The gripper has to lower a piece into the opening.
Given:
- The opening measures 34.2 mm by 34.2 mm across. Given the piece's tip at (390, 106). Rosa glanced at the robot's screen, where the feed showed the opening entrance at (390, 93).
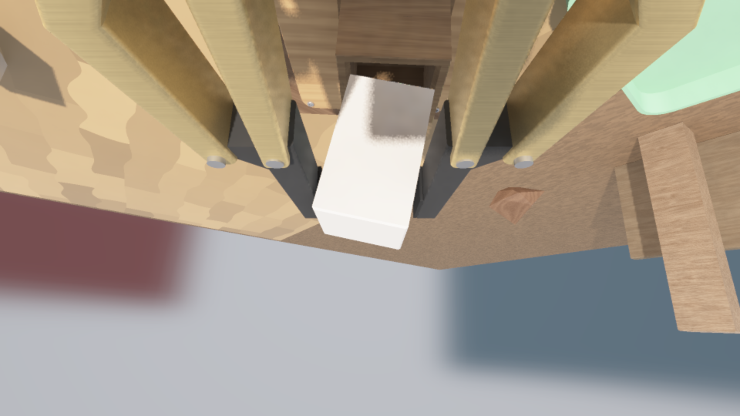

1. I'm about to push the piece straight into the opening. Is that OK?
No. Swing the piece's tail end 9 degrees to the right, pivoting on its leading end. Shift the piece 4.1 mm away from the viewer. Then guide it straight in.
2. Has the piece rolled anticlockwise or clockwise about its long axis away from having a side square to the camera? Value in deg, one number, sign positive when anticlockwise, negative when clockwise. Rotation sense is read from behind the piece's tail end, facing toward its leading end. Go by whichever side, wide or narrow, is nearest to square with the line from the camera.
5
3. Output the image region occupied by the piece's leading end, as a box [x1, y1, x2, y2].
[352, 74, 432, 132]
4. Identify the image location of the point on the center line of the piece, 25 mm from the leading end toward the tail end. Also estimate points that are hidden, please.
(377, 157)
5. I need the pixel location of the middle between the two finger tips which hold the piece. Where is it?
(369, 202)
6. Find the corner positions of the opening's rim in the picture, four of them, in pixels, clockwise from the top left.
(349, 65), (435, 69), (423, 117), (353, 113)
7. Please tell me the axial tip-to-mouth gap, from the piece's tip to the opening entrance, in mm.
9.1
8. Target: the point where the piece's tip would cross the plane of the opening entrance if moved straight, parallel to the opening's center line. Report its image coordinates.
(390, 87)
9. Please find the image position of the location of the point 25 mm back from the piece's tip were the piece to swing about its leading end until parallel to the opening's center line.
(387, 159)
